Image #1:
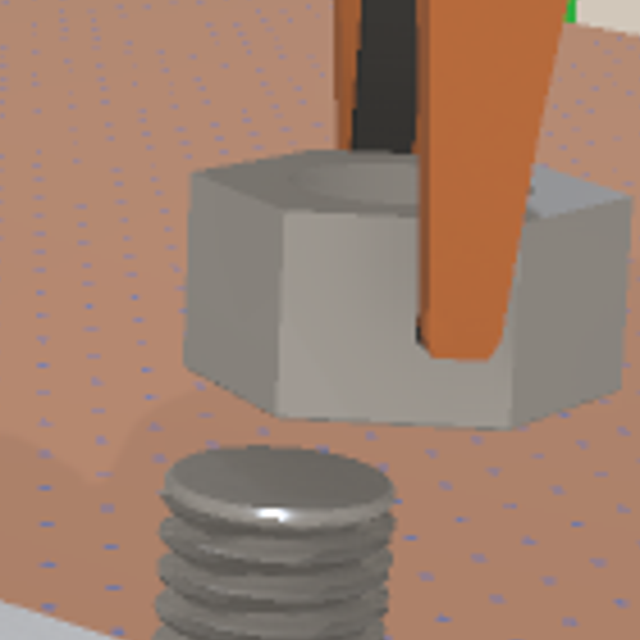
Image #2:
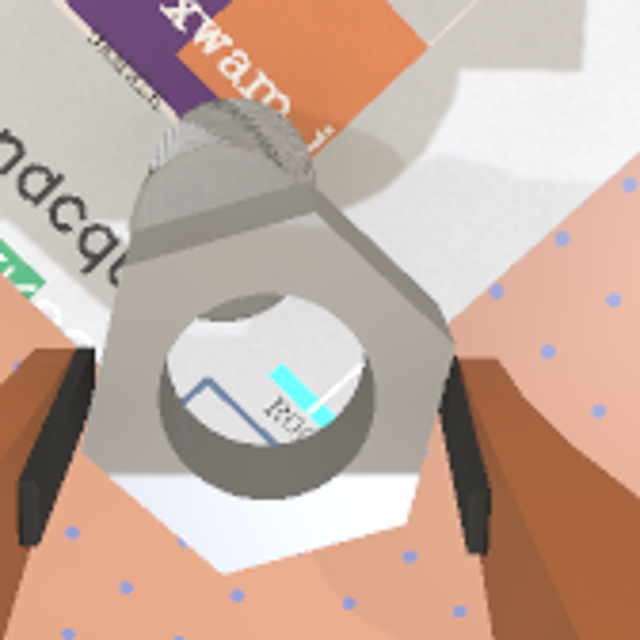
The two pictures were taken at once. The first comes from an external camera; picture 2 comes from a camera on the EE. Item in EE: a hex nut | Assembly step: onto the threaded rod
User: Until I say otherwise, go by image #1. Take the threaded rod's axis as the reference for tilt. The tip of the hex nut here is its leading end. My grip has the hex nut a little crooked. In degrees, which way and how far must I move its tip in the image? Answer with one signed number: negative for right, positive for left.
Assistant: 2°

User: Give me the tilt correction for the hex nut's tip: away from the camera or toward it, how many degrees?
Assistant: Away from the camera, 2°

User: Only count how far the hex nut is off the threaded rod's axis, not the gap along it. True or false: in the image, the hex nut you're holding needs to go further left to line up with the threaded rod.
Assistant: True

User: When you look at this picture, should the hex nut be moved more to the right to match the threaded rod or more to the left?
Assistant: left

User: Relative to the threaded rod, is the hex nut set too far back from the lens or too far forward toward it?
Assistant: Too far back from the lens, 5.5 mm.

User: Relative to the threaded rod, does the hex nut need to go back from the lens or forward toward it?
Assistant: Forward toward the lens, 5.5 mm.
